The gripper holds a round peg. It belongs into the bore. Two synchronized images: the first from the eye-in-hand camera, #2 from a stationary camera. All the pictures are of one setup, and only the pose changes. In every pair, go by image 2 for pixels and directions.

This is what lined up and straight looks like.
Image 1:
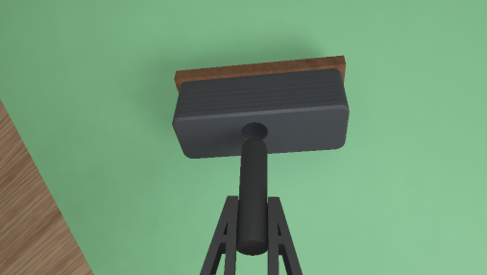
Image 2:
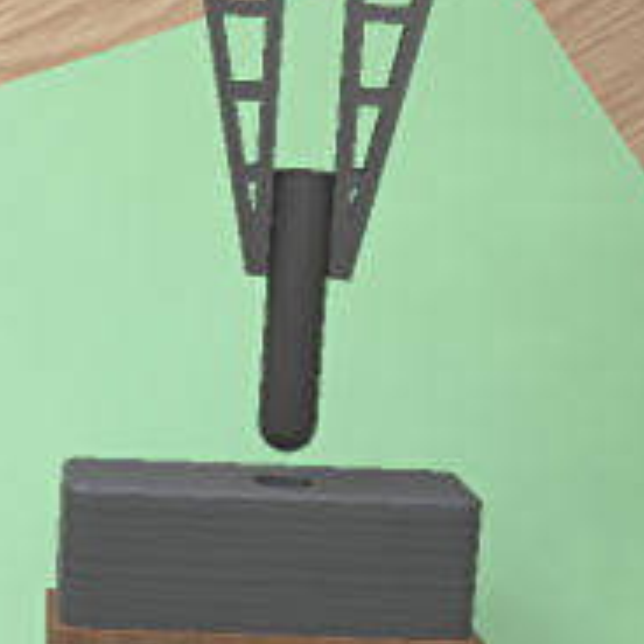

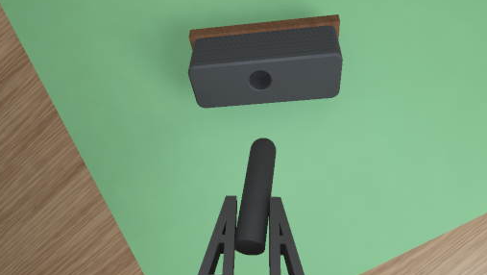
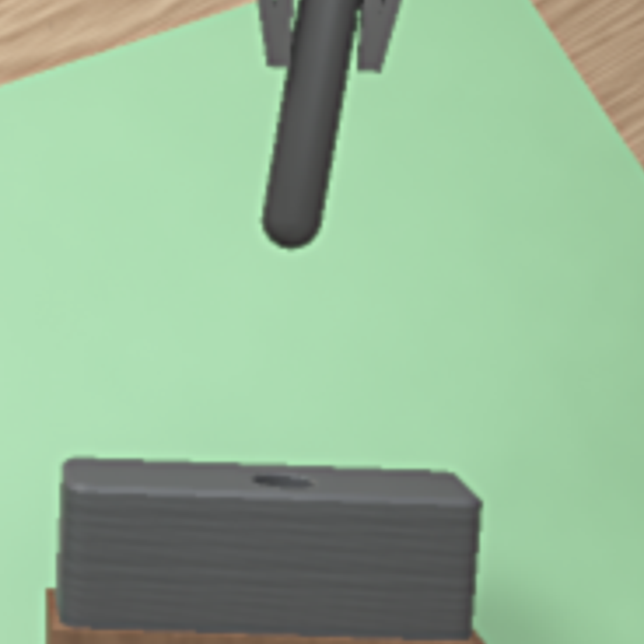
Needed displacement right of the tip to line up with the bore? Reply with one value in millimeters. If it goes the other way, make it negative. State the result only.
2
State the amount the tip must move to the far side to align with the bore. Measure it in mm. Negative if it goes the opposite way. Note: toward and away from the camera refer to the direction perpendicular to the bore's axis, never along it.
0
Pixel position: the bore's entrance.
(283,480)
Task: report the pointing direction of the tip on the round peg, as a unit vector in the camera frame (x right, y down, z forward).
[-0.15, 0.97, 0.18]

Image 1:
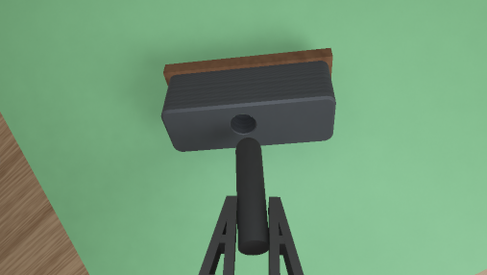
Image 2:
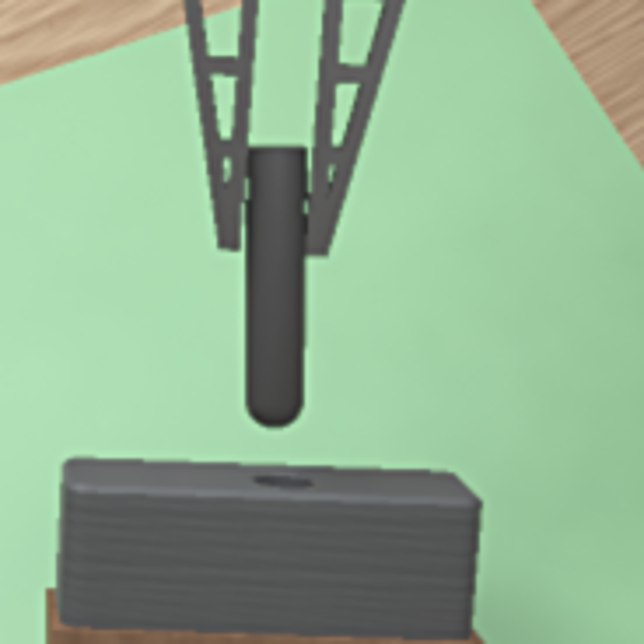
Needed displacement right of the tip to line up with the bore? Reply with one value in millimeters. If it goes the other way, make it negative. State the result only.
3
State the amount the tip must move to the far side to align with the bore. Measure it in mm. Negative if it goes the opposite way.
-1
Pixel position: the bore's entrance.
(283,480)
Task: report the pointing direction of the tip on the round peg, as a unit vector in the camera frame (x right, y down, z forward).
[0.01, 0.99, 0.17]
